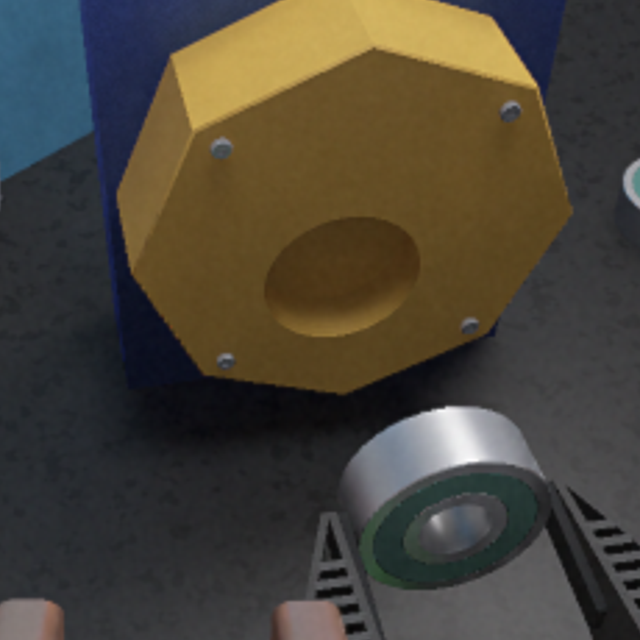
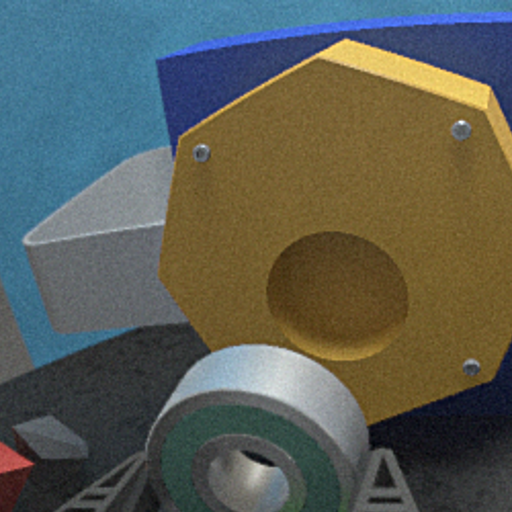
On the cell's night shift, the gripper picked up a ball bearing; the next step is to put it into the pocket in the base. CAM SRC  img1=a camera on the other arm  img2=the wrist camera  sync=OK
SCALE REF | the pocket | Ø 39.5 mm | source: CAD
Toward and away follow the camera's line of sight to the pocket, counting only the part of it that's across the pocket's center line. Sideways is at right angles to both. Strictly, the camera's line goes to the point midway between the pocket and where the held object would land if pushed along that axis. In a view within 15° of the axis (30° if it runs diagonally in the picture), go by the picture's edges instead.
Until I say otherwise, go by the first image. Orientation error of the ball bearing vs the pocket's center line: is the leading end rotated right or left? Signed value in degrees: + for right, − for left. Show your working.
Leading end at (431, 475)
10 mm back along its center line: (448, 513)
If it were straight, that would be at (447, 514)
The difference has a component of 1.4 px right
At about 5.13 px/mm, that's 1.4 / 5.13 = 0.3 mm
Its tail end leans asin(0.3 / 10) = 2° that way, so its leading end points left
Answer: -2
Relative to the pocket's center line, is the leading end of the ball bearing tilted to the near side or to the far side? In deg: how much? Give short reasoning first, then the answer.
If it were straight, the ball bearing would be seen about 56° from end-on
It's seen about 54° from end-on
Its tail end leans 56 - 54 = 2° to the near side, so its leading end points to the far side
Answer: far side, 2°
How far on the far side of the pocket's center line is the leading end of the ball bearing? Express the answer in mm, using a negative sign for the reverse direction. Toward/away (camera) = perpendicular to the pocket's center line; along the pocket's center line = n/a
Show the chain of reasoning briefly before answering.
The first image: leading end at (431, 475), pocket at (342, 279)
The second image: leading end at (267, 436), pocket at (336, 299)
Let g be the gap along the axis, d the offset away from the first image's camera, and s the offset to the right in the first image
s ≈ 2.8 mm
In the first image it looks 43.6 mm out along the axis: 0.71 g + 0.7 d = 43.6
In the second image it looks -2.1 mm across the axis (right is positive): 0.74 d + 0.67 s = -2.1
Solving: g = 66.7 mm, d = -5.4 mm
Answer: -5.4
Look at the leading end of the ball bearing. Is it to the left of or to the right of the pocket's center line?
right
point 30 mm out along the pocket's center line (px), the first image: (375, 366)
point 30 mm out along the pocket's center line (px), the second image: (310, 358)
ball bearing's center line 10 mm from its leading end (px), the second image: (254, 469)
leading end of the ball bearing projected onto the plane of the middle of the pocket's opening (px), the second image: (336, 278)
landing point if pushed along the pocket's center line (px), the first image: (347, 260)
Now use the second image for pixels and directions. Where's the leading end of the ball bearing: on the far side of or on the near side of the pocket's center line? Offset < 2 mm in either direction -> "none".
near side
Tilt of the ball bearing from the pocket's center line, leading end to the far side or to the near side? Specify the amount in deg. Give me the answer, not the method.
far side, 2°
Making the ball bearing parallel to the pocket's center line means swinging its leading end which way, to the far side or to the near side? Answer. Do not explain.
near side
